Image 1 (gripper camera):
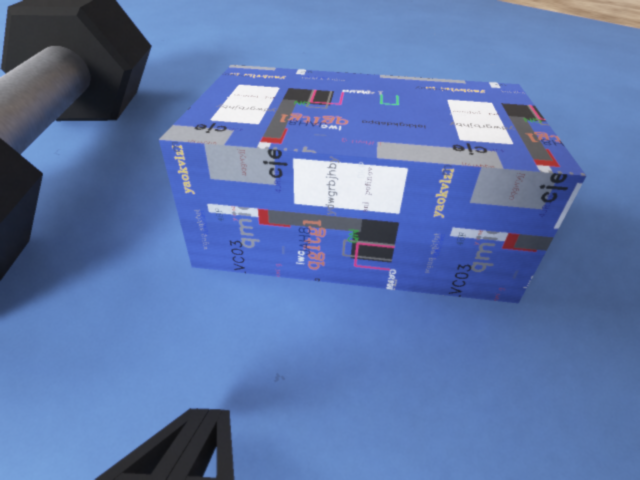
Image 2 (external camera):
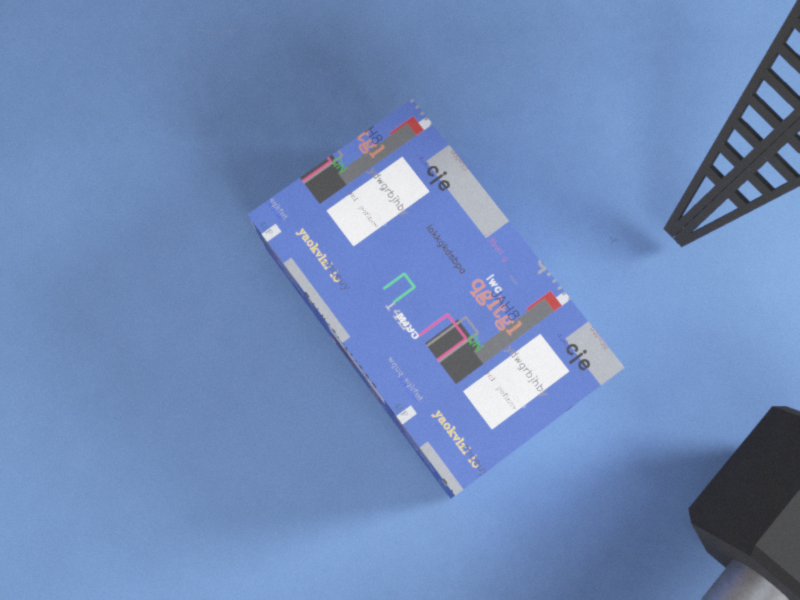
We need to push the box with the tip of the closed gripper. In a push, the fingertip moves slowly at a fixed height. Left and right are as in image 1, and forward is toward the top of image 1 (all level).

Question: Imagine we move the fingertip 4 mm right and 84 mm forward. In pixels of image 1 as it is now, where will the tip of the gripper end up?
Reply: (265, 207)

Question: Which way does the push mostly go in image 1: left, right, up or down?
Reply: up

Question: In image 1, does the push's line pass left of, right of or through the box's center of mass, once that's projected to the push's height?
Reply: Left of it

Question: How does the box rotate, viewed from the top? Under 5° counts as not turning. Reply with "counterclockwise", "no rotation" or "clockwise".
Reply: clockwise
